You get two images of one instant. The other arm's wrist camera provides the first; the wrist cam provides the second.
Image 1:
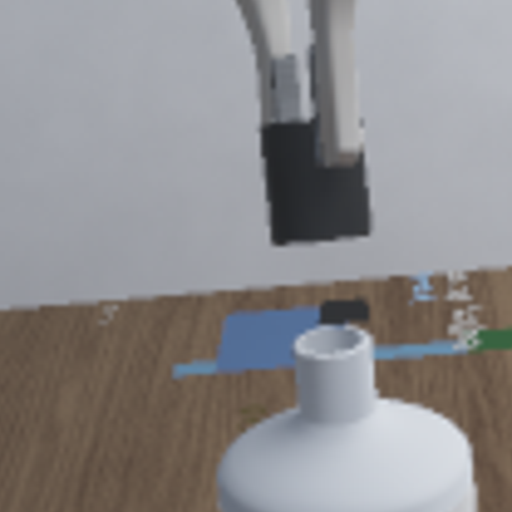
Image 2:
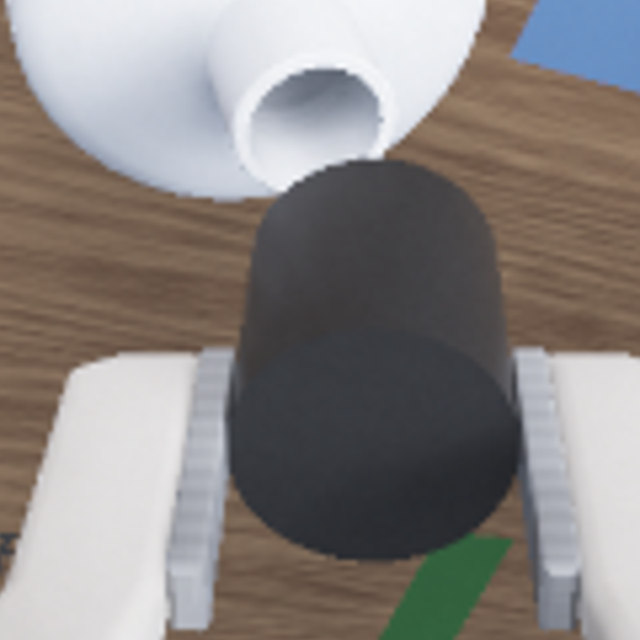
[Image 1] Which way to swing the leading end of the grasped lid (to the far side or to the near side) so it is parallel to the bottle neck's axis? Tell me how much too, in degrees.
Far side, 16.2 deg
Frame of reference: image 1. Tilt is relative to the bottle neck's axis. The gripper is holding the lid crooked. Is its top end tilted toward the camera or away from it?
away
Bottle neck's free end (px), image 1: (331, 340)
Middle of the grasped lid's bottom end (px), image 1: (322, 239)
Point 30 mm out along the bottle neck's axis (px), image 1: (312, 149)
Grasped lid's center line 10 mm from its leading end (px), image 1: (315, 172)
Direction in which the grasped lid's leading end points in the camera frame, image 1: [0.11, 0.99, -0.01]
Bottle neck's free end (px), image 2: (315, 127)
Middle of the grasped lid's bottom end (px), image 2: (374, 263)
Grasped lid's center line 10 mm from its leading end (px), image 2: (373, 361)
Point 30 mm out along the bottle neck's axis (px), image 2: (443, 420)
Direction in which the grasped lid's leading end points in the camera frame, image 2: [0.01, -0.45, 0.89]
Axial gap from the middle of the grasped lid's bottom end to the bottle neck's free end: 16.1 mm
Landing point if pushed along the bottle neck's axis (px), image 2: (314, 125)
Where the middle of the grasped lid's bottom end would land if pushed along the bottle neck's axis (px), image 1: (332, 340)
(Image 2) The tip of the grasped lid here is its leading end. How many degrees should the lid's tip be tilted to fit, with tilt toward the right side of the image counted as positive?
-12.7°
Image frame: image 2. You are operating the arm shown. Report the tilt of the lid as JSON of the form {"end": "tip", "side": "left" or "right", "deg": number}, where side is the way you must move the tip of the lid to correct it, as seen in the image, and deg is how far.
{"end": "tip", "side": "left", "deg": 12.7}
